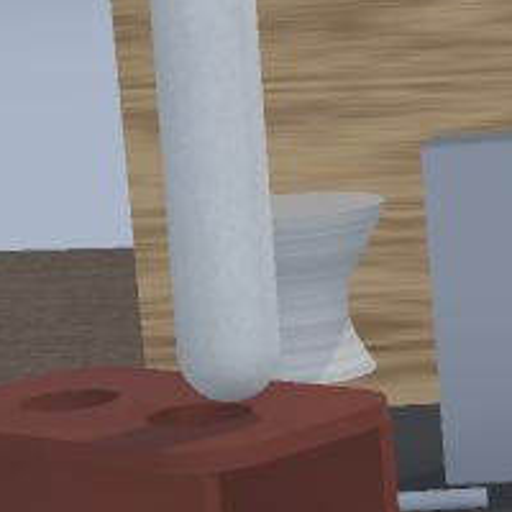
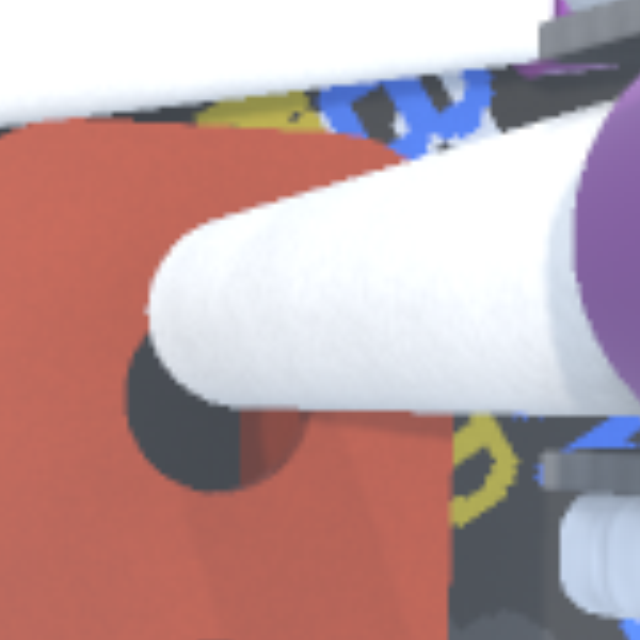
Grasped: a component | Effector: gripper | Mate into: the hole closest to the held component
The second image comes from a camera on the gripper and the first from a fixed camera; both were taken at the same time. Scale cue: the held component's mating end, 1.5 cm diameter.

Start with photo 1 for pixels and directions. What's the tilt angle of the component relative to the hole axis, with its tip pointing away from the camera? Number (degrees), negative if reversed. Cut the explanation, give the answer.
-1

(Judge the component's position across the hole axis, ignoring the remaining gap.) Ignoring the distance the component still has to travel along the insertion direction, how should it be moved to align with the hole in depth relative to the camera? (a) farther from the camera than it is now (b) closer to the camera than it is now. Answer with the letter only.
a

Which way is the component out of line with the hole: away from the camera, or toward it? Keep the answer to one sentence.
It is out of line toward the camera.

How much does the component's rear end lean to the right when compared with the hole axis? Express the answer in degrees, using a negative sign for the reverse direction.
+1

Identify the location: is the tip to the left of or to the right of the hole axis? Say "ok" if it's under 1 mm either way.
Right

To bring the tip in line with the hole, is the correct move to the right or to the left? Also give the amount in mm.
5 mm left

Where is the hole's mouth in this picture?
x=199, y=414

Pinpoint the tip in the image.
x=232, y=400

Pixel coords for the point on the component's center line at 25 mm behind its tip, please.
x=220, y=230

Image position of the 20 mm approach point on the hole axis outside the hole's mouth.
x=186, y=280

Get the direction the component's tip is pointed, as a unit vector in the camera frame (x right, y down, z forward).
[0.06, 0.99, 0.16]

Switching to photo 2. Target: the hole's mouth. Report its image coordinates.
x=219, y=396

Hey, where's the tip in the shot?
x=221, y=315

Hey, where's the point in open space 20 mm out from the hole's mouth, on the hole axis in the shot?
x=288, y=396

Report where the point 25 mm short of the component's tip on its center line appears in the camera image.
x=303, y=303

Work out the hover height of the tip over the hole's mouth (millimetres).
2

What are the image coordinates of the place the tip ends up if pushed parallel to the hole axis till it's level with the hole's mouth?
x=213, y=316

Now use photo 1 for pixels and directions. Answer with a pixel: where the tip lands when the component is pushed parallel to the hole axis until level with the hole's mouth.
x=234, y=416

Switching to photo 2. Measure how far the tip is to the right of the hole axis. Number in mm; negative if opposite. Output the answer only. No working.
0

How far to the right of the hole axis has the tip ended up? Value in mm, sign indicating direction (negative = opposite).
0

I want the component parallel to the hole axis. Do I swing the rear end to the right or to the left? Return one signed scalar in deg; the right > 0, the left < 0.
+1

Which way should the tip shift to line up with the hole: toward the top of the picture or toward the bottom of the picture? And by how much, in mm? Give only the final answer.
7 mm down

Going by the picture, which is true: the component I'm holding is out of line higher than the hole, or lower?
higher
